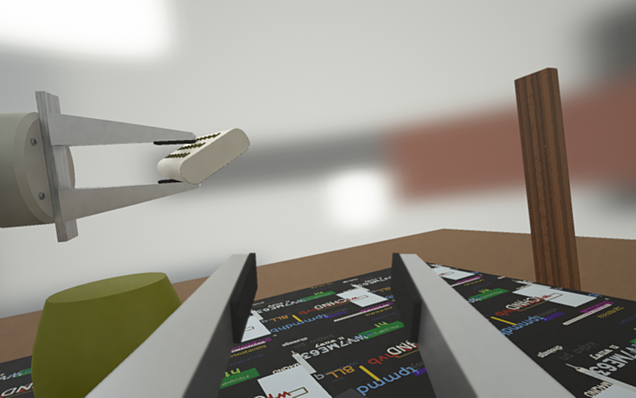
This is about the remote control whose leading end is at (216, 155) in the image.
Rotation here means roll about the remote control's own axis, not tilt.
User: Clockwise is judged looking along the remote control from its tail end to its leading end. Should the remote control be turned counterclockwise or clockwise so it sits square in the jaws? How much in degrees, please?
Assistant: Counterclockwise, 30°
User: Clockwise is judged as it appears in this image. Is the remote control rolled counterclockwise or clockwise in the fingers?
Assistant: Counterclockwise
